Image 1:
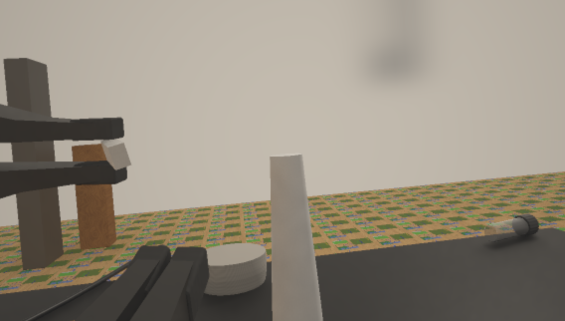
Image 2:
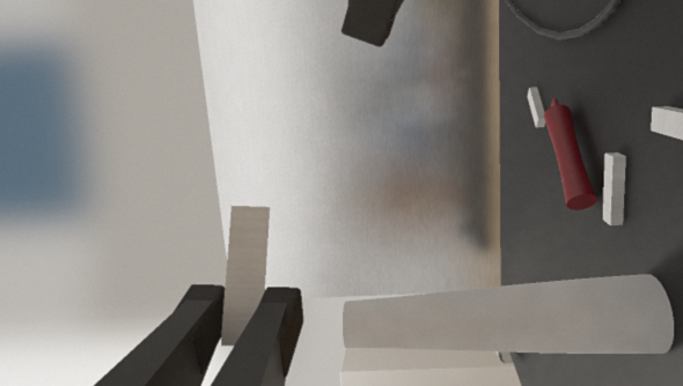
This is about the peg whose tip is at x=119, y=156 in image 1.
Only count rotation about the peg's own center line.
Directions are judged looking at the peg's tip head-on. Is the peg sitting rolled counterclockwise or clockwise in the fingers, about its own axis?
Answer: Counterclockwise

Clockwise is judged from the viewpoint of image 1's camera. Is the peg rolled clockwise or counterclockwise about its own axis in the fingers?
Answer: Counterclockwise
